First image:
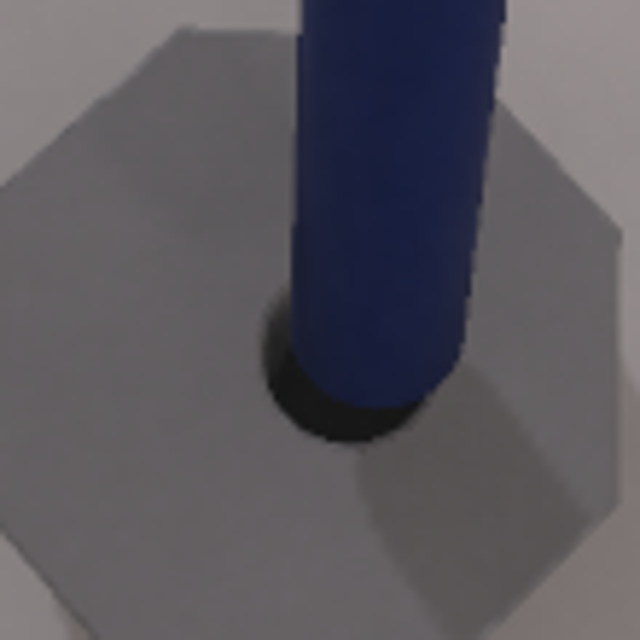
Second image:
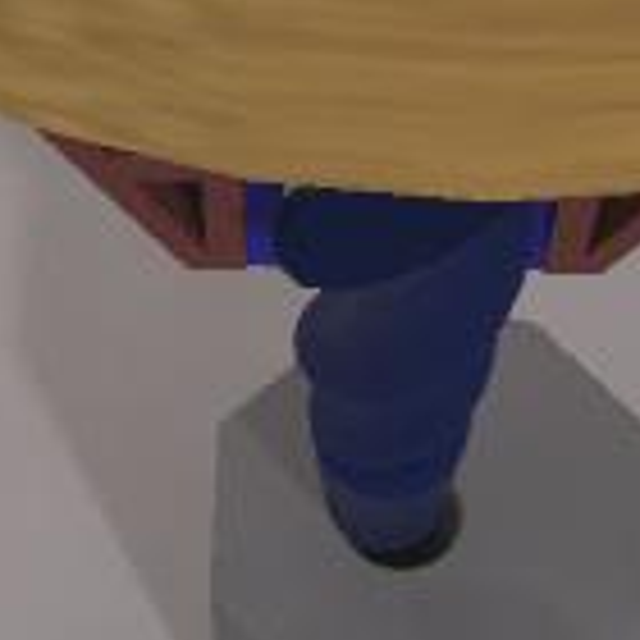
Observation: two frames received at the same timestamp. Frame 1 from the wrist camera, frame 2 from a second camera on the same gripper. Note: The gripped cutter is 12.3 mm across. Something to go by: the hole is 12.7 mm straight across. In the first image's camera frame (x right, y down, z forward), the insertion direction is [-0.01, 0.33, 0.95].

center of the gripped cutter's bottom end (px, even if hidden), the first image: (376, 335)
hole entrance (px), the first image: (349, 352)
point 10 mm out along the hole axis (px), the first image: (348, 338)
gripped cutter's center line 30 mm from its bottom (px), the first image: (394, 108)
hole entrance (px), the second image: (401, 511)
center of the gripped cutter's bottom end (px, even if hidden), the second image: (384, 491)
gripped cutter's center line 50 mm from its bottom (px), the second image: (389, 431)
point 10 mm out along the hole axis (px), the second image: (405, 466)
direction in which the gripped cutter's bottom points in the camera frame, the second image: [0.02, -0.05, 1.00]
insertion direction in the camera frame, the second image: [-0.01, 0.33, 0.95]
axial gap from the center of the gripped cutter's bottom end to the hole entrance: 5.7 mm
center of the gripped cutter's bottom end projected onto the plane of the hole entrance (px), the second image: (382, 517)
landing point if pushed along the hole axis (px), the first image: (376, 343)
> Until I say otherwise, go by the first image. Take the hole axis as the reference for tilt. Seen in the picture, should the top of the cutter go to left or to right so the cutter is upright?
left
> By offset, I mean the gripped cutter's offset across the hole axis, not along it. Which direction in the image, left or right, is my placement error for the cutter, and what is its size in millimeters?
Right, 1.9 mm
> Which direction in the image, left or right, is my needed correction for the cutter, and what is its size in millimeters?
Left, 1.9 mm
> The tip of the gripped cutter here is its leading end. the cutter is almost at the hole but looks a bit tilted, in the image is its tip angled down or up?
its tip is angled down.
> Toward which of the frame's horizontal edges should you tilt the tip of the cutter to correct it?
Toward the top edge
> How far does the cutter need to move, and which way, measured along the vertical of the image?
0.6 mm toward the bottom
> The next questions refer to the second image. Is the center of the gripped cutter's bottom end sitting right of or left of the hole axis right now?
left
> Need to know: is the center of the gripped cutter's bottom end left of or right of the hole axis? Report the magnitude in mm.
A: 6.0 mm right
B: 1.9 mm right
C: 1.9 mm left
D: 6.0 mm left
C
